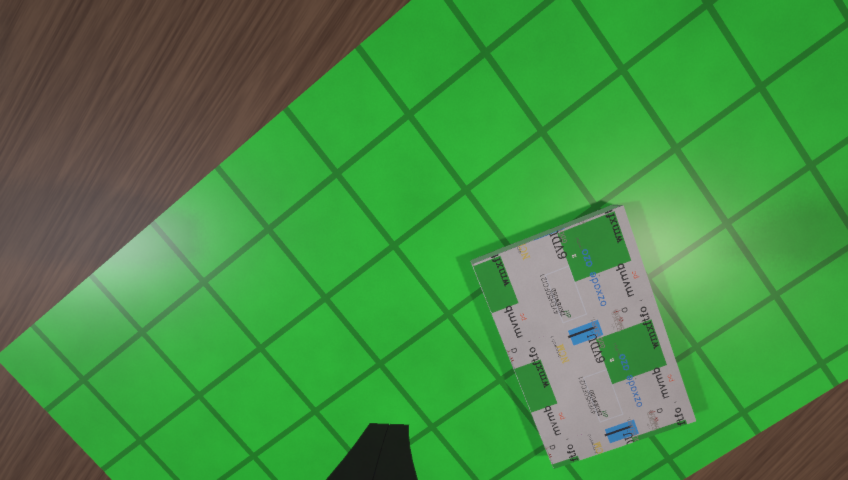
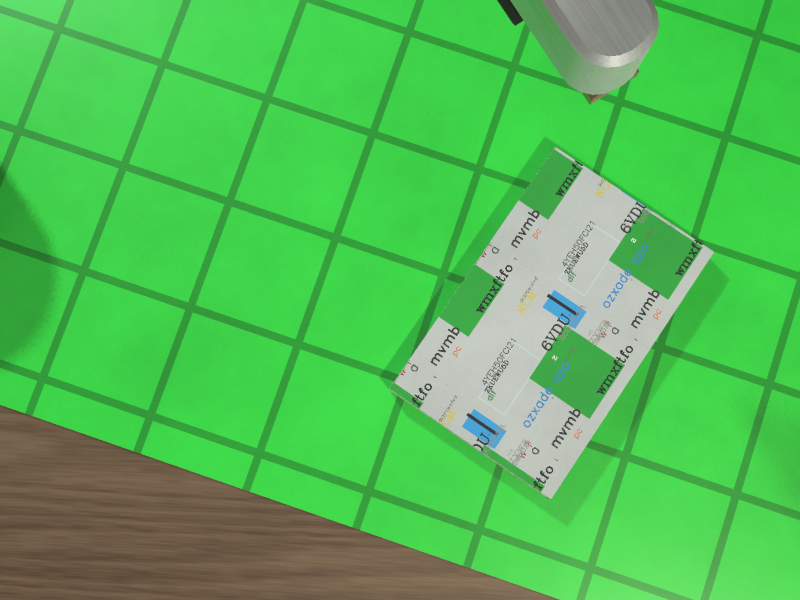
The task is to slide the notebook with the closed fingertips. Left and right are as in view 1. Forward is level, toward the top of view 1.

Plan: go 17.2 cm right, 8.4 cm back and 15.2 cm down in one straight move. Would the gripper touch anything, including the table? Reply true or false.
true
